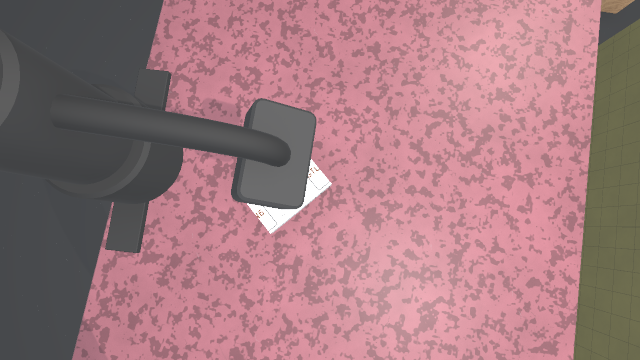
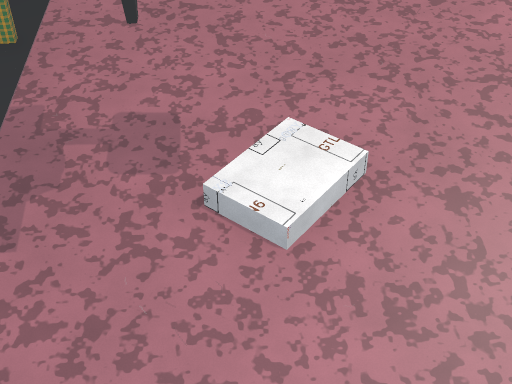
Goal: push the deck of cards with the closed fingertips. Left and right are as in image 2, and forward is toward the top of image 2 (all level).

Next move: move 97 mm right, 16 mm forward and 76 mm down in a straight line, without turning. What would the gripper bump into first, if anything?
Nothing
